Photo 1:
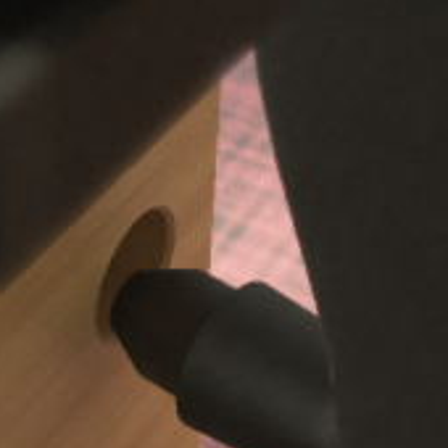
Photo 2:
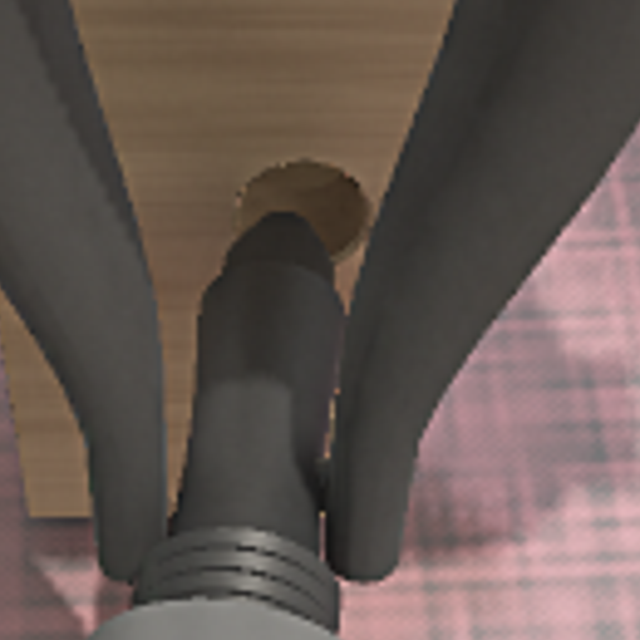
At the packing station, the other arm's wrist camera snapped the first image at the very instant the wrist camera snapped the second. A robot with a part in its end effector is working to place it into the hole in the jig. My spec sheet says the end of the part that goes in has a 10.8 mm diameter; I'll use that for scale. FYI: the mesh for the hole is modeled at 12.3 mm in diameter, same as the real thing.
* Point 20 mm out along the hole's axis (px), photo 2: [306, 385]

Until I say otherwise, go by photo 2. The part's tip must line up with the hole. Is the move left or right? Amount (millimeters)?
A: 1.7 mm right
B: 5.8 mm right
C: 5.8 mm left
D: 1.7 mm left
A

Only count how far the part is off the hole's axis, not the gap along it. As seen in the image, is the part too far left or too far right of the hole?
Too far left
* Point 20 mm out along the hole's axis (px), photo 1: [338, 364]
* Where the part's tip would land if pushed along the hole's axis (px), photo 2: [283, 232]

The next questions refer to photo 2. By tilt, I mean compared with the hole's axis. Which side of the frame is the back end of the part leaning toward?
Left
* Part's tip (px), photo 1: [131, 300]
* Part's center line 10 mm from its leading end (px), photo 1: [221, 351]
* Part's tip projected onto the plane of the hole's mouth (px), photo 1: [126, 298]
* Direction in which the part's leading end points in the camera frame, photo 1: [-0.75, -0.40, 0.53]
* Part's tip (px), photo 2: [283, 236]
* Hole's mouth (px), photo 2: [301, 219]
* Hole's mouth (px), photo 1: [136, 275]

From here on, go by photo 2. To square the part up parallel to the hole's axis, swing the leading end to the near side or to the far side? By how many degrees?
0.9° to the near side
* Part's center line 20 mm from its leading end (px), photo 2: [262, 400]

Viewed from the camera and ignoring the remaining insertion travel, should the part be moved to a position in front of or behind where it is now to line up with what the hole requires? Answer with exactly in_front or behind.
in_front

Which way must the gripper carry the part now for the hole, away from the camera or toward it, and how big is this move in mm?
Toward the camera, 1.5 mm.

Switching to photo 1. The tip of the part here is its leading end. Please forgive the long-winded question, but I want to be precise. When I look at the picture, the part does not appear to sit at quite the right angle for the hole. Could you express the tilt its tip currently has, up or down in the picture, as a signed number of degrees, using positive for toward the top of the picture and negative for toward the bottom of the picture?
+4.5°

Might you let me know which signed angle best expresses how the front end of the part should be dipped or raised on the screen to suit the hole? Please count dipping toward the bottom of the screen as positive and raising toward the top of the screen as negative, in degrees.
+4.5°
